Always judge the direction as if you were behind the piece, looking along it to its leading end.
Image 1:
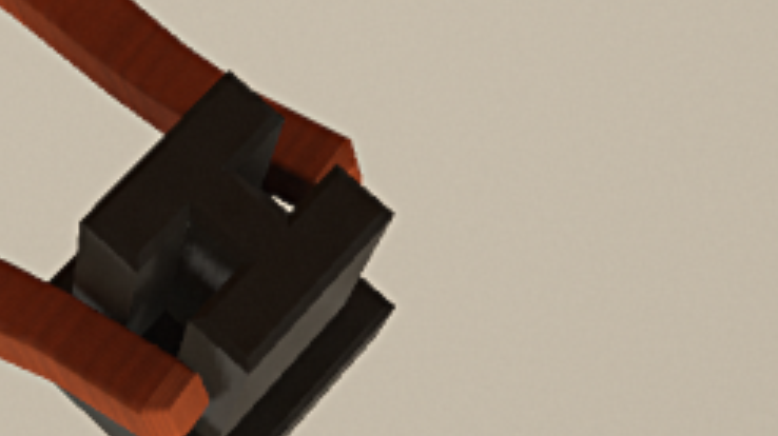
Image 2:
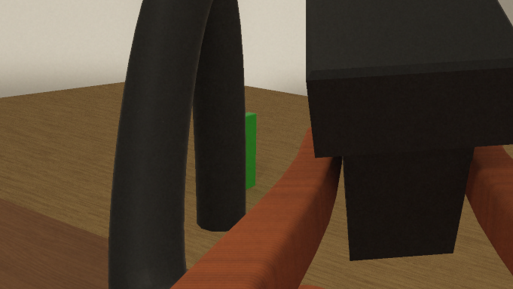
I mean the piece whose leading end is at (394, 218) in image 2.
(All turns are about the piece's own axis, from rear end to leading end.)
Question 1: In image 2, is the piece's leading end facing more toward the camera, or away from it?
away

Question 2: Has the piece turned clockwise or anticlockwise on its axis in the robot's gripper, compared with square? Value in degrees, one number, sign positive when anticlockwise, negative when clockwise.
6

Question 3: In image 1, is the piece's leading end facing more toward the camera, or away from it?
toward
